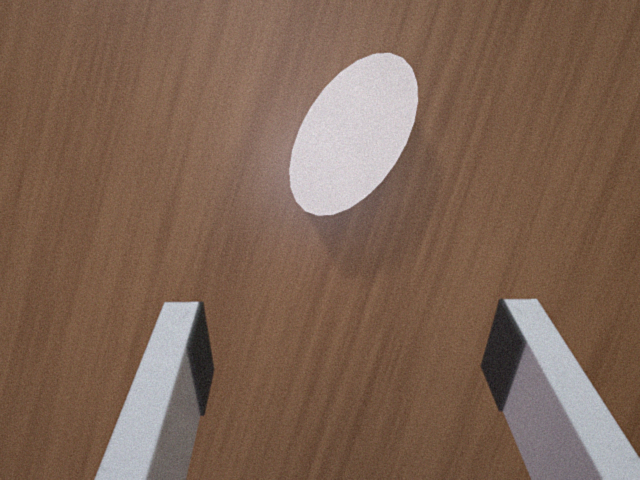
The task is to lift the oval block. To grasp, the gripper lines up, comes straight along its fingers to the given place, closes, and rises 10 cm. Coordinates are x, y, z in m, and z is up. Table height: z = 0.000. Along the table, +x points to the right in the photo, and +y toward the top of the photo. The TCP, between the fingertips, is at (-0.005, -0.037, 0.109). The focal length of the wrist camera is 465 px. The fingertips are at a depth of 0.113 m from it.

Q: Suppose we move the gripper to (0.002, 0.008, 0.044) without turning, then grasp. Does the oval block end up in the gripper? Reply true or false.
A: false
